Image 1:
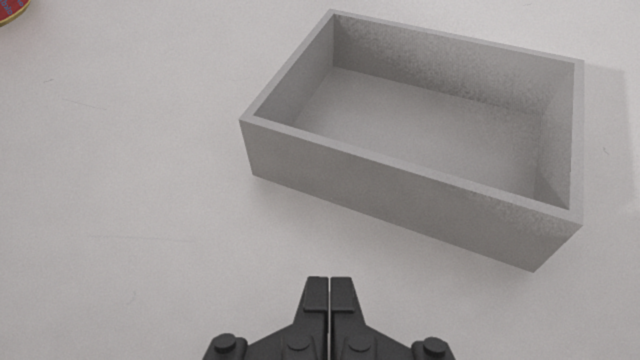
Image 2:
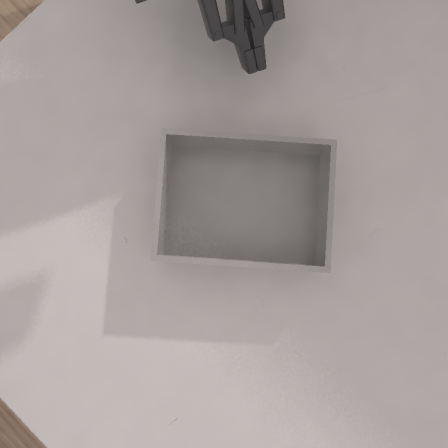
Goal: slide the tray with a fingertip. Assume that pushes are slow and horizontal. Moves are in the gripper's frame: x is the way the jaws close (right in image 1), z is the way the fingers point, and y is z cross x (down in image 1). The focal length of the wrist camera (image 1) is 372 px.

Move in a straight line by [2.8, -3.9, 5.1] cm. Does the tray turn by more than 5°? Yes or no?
No

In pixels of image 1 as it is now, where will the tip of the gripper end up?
[401, 149]

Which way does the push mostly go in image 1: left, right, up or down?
up

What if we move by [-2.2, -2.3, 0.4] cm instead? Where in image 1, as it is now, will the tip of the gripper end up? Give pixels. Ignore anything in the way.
[253, 233]

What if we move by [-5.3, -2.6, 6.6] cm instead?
[211, 172]

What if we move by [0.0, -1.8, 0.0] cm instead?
[329, 257]
